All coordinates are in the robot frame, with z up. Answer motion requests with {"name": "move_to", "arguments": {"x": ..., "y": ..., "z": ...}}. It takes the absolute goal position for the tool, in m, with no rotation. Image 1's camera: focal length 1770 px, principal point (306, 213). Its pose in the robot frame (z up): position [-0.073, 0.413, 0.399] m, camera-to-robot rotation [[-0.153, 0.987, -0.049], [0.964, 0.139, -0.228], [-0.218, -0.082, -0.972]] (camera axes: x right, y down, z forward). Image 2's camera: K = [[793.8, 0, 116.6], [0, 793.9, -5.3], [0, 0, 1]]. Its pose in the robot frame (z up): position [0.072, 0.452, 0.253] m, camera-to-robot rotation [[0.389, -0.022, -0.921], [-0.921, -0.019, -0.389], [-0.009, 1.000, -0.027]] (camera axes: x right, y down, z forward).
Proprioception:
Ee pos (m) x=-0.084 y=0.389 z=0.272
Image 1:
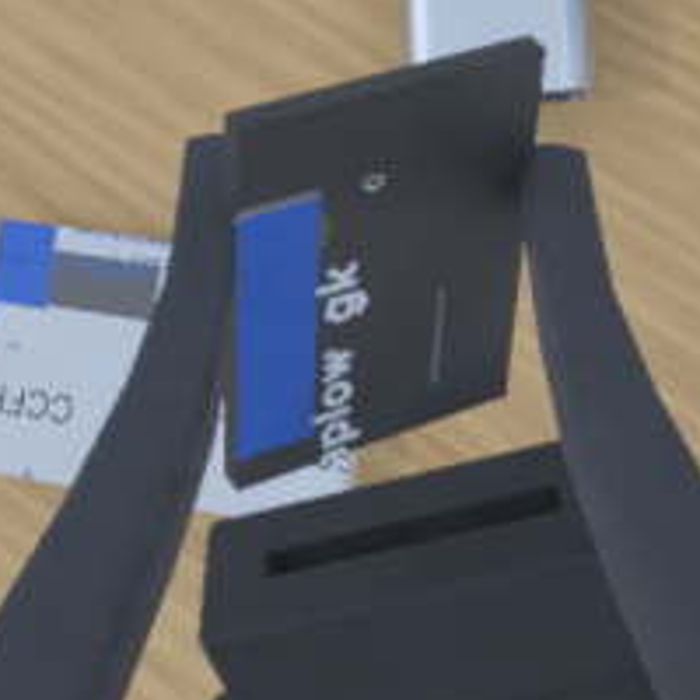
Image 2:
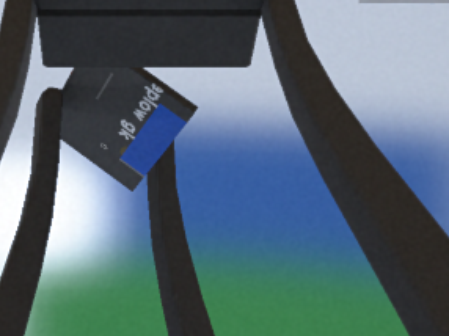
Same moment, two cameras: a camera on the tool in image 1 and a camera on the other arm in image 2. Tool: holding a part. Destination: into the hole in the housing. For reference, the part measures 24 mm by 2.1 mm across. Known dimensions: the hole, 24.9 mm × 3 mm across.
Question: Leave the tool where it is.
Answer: {"name": "move_to", "arguments": {"x": -0.084, "y": 0.389, "z": 0.272}}
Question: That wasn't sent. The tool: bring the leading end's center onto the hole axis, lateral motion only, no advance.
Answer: {"name": "move_to", "arguments": {"x": -0.084, "y": 0.389, "z": 0.272}}
